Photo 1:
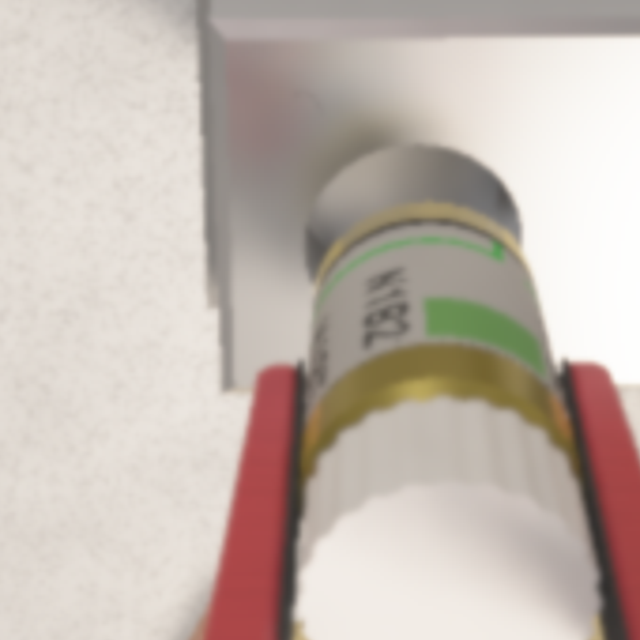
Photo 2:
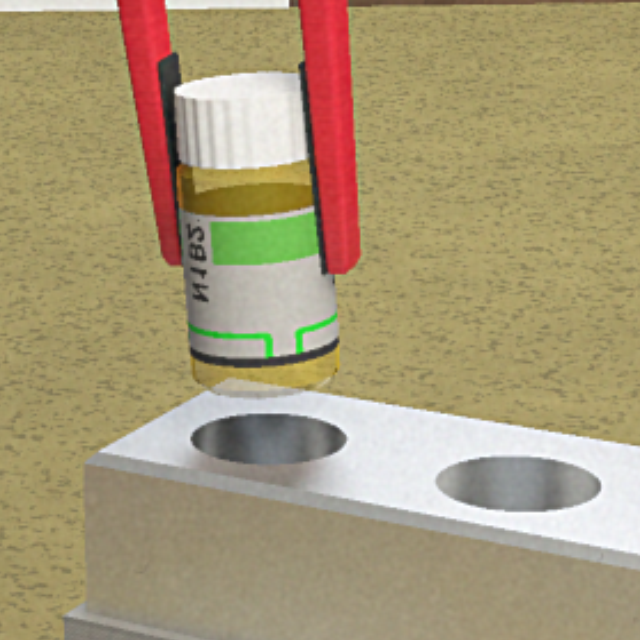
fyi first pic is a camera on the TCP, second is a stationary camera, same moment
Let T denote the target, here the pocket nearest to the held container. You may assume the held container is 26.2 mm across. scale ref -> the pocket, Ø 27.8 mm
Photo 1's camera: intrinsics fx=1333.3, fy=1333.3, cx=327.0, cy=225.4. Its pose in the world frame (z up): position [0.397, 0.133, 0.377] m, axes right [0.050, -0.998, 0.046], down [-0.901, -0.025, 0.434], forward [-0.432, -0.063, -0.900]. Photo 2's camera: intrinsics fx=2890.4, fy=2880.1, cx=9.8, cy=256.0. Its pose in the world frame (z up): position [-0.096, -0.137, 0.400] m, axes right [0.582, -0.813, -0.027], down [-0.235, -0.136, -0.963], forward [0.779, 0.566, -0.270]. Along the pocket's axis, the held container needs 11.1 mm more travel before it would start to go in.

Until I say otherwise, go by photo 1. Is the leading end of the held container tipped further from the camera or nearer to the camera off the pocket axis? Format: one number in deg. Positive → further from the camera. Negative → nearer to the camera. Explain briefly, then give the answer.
If it were straight, the held container would be seen about 29° from end-on
It's seen about 29° from end-on
Its back end leans 29 - 29 = 0°
=> 0
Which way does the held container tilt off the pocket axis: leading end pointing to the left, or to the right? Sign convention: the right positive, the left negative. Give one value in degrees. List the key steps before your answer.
Leading end at (424, 295)
50 mm back along its center line: (446, 578)
If it were straight, that would be at (490, 579)
The difference has a component of 42.2 px to the left
At about 11.83 px/mm, that's 42.2 / 11.83 = 3.6 mm
Its back end leans asin(3.6 / 50) = 4° that way, so its leading end points to the right
=> 4
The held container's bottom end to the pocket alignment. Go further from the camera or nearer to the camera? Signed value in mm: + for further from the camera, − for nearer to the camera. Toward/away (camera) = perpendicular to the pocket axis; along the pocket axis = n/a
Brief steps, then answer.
Photo 1: leading end at (424, 295), pocket at (414, 246)
Photo 2: leading end at (266, 380), pocket at (268, 438)
Let g be the gap along the axis, d the offset away from photo 1's camera, and s the offset to the right in photo 1
s ≈ -0.1 mm
In photo 1 it looks 5.9 mm out along the axis: 0.46 g + 0.89 d = 5.9
In photo 2 it looks 10.2 mm out along the axis: 0.94 g - 0.32 d - 0.08 s = 10.2
Solving: g = 11.1 mm, d = 0.9 mm
=> -0.9
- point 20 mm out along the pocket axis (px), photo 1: (432, 326)
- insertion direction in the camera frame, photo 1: [-0.05, -0.43, 0.90]
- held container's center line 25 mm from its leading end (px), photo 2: (256, 243)
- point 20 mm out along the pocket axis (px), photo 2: (268, 331)
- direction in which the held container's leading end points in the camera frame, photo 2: [0.09, 0.97, 0.23]
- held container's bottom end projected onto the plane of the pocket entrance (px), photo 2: (266, 439)
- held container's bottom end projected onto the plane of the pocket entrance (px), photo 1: (414, 252)
